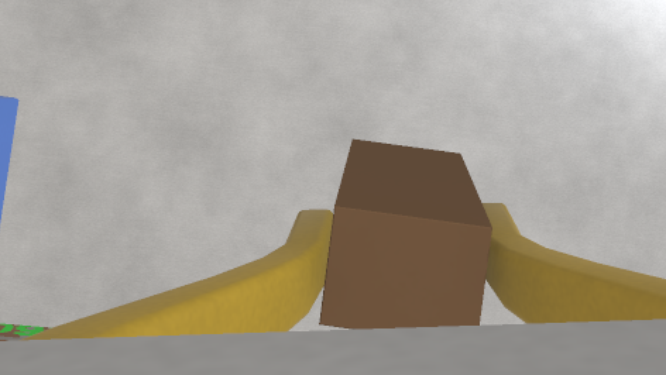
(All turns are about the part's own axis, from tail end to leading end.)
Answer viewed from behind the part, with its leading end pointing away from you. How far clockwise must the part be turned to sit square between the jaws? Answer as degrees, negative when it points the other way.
-10
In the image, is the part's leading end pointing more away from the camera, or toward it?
away
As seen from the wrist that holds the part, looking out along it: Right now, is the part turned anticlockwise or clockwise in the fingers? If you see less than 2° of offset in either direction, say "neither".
clockwise
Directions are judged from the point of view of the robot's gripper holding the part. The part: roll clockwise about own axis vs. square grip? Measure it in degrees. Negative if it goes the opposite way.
10
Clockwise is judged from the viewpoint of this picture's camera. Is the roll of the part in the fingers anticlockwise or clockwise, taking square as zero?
clockwise
